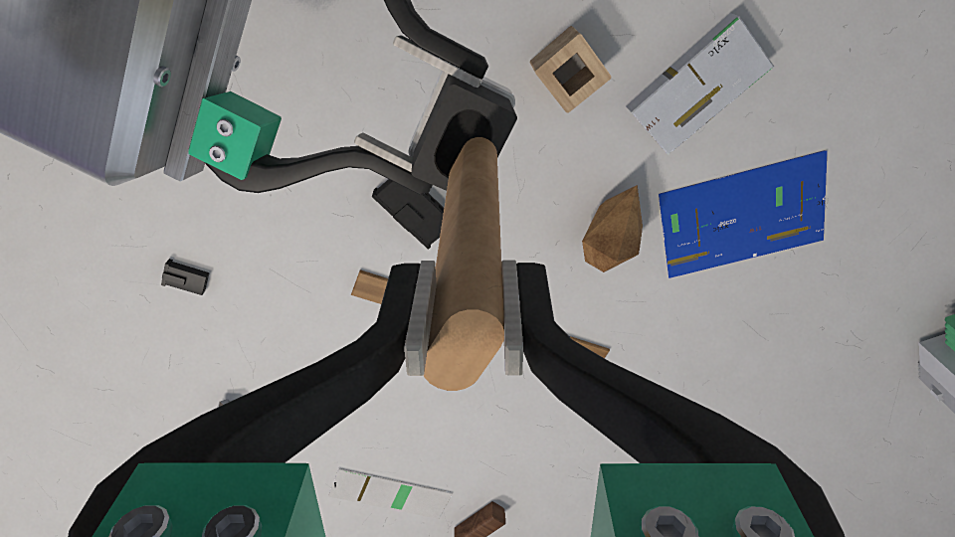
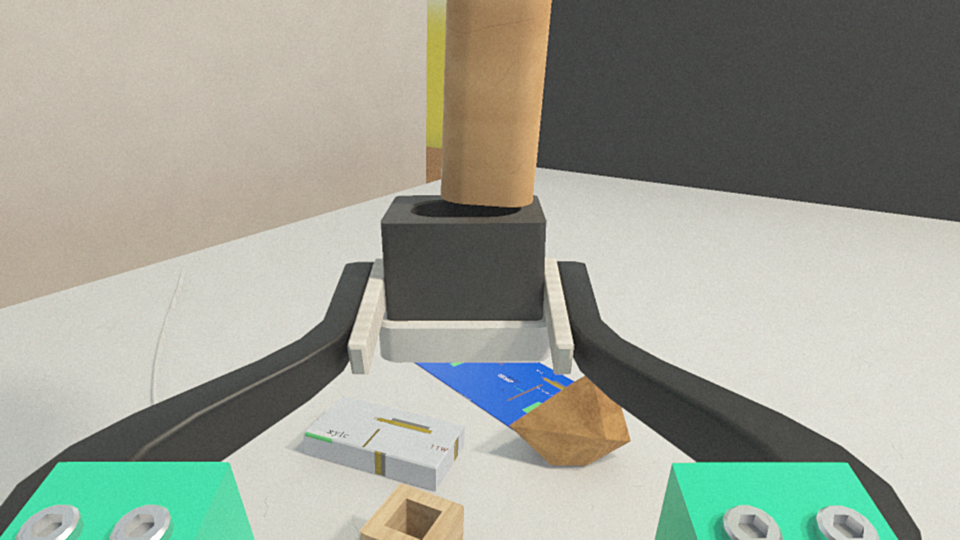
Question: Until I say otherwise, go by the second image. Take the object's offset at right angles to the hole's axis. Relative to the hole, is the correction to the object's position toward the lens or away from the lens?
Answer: Toward the lens
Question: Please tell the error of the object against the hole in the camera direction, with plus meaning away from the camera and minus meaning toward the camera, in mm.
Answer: +4 mm
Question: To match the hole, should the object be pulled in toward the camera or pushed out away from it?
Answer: Pulled in
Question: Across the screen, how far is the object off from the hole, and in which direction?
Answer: 4 mm to the right
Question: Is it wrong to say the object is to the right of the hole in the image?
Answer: No
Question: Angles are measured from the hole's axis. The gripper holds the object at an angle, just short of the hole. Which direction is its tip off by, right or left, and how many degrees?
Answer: Left, 3.5 degrees
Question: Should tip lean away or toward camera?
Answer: toward
